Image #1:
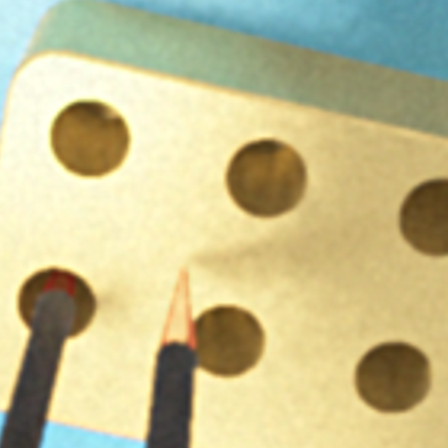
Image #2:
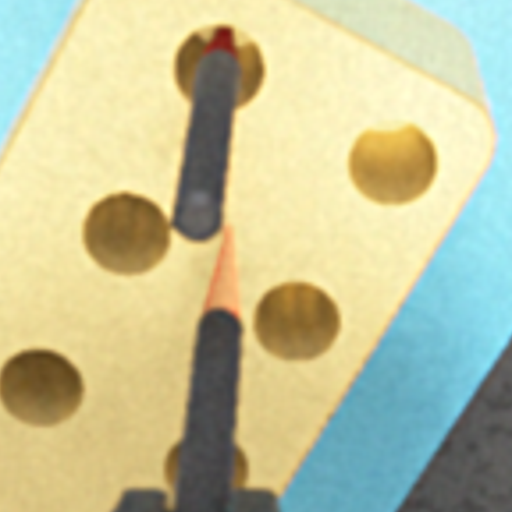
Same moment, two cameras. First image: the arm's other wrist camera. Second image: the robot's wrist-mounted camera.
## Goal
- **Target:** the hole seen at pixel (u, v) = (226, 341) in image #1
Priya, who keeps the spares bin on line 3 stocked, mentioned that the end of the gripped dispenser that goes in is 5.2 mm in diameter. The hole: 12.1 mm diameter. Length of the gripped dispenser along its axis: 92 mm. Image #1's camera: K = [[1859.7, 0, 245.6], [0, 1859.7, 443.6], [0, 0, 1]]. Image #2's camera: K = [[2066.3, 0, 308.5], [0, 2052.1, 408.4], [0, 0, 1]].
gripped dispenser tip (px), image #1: (184, 268)
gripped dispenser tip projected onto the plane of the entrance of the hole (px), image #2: (231, 218)
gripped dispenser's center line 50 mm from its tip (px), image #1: (171, 407)
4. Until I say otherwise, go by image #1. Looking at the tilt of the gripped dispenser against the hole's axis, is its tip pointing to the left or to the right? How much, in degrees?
0 degrees
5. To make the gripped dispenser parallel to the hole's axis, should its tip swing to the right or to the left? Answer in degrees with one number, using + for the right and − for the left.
0
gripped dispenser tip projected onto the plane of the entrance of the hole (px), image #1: (184, 260)
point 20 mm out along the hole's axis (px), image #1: (224, 394)
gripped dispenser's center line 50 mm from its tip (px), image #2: (214, 382)
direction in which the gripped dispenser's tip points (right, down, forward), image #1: [0.00, -0.42, 0.91]
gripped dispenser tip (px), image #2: (230, 227)
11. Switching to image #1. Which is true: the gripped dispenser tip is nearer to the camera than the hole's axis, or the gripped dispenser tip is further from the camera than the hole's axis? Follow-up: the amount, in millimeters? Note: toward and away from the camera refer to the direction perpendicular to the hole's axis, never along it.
nearer, 12.3 mm
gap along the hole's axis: 3.5 mm
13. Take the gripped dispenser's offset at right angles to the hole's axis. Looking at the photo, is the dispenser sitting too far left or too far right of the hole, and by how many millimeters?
Too far left, 6.8 mm
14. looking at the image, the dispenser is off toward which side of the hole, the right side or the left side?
the left side
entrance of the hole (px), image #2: (126, 234)
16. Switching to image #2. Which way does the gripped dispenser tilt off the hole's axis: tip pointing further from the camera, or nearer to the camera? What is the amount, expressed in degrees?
0 degrees
